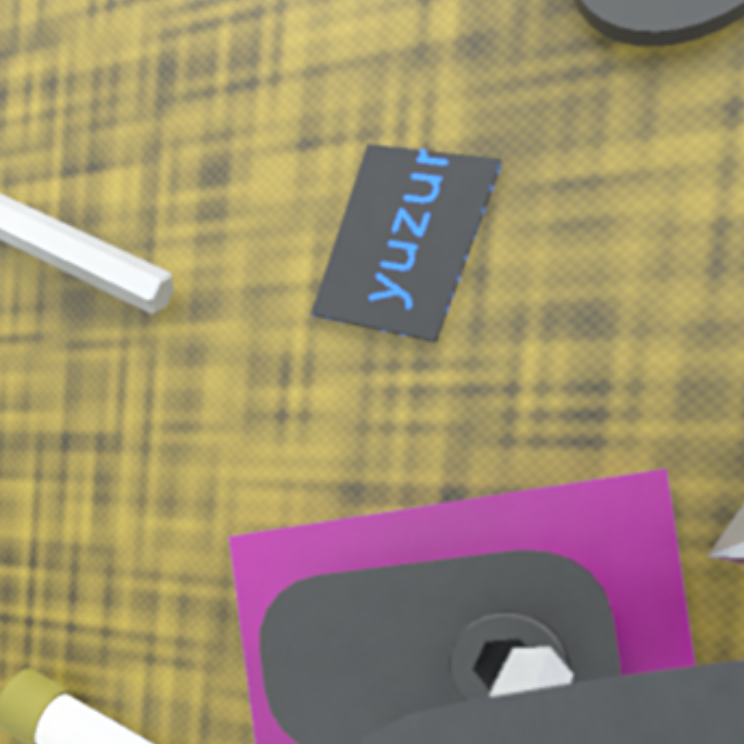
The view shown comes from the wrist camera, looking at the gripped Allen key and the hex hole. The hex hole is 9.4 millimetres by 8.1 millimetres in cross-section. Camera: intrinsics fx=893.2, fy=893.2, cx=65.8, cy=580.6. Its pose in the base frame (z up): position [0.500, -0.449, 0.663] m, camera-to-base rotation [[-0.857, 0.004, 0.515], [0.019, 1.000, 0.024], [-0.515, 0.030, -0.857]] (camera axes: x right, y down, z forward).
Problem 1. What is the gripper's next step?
Tilt the gripped Allen key's back end 4° right and 14° toward the top of the picture, pivoting on its tip. Move the gripped Allen key 4.5 mm left and 0.5 mm toward the bottom of the picture. Then push it straight in.
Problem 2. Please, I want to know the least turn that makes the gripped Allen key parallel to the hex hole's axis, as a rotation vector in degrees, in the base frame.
[13, -4, 0]
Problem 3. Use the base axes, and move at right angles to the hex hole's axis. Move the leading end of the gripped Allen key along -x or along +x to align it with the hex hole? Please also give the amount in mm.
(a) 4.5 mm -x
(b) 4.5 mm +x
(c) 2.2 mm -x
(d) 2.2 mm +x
b
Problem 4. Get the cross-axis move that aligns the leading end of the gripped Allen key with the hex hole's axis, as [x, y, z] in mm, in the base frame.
[4.5, 0.4, 0.0]
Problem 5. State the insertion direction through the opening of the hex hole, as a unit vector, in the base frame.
[0.00, 0.00, -1.00]
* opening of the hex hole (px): (506, 666)
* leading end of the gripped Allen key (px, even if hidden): (535, 673)
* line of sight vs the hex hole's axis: 8°
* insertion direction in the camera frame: [0.51, -0.03, 0.86]
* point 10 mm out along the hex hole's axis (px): (499, 675)
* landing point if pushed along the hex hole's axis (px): (540, 665)
